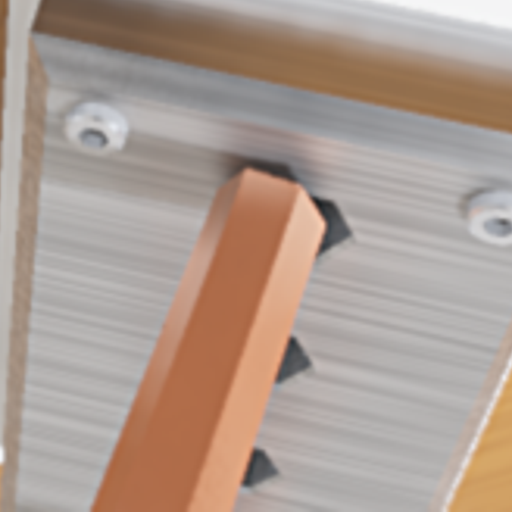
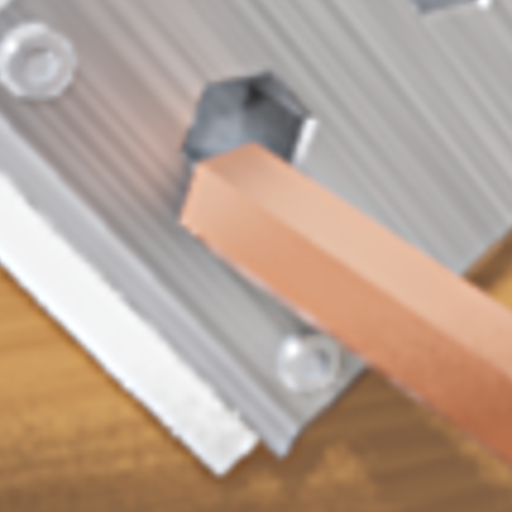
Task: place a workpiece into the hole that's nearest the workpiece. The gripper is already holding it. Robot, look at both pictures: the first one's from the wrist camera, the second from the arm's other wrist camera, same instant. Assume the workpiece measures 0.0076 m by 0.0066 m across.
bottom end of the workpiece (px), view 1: (272, 201)
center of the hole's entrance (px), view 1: (292, 227)
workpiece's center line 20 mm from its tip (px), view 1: (173, 475)
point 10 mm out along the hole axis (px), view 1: (275, 357)
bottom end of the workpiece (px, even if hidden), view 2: (231, 196)
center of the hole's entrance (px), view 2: (249, 136)
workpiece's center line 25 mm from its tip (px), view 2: (468, 360)
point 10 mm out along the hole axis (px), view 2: (318, 182)
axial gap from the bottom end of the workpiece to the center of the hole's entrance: 0.7 mm
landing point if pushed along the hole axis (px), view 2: (226, 193)
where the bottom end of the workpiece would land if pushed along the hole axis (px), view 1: (274, 192)
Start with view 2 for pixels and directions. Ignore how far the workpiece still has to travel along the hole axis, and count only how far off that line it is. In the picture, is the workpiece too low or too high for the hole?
It's too low in the picture.
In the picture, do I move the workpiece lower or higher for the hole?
Move it higher in the picture.
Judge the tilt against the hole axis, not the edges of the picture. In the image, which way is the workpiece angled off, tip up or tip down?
Tip up
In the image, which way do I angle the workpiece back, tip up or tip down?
Tip down
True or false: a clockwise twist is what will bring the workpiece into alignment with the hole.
True
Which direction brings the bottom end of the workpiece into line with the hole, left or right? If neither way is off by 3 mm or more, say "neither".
neither
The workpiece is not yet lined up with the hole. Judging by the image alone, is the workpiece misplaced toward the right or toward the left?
Toward the left
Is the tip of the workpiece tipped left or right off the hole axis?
left
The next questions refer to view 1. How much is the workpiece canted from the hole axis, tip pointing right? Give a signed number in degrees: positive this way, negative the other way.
10
